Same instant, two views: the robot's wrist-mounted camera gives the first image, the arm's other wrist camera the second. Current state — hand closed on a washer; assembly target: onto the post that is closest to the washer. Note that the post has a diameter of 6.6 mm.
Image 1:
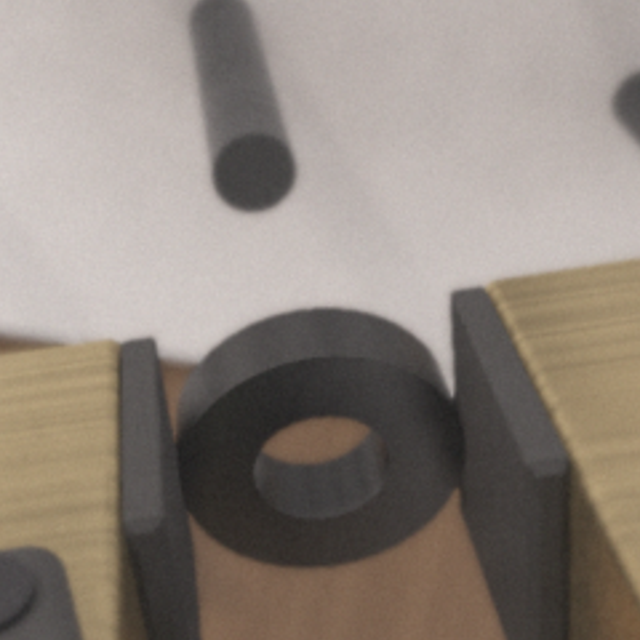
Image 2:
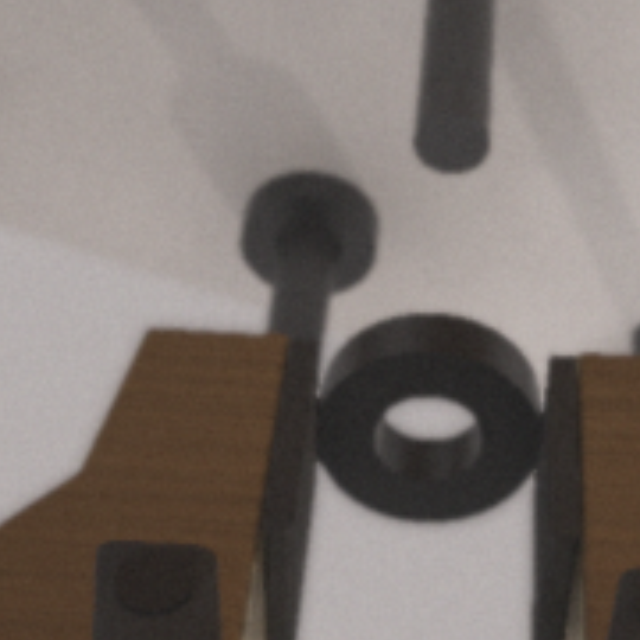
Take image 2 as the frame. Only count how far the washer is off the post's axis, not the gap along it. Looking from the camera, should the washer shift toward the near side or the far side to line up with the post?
Far side
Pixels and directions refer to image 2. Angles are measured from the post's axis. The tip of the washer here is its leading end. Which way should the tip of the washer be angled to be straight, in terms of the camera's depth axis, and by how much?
Toward the camera, 7°
